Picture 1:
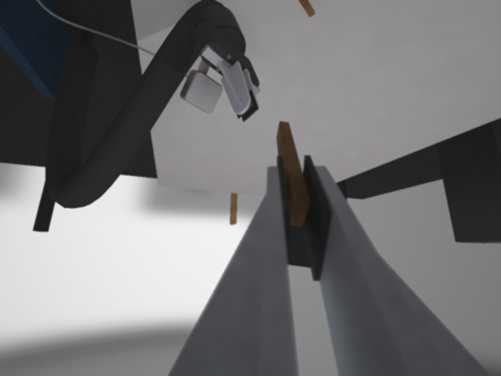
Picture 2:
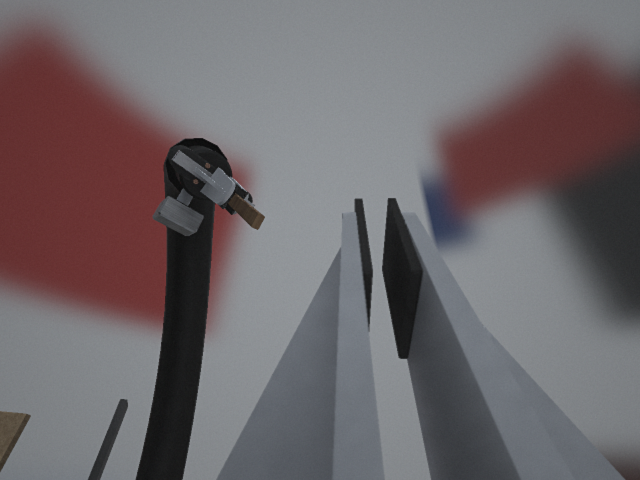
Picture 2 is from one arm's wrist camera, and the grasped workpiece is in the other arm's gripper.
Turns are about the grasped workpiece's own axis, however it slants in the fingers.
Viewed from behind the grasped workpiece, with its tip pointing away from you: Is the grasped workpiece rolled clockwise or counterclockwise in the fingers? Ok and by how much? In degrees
clockwise, 9 degrees
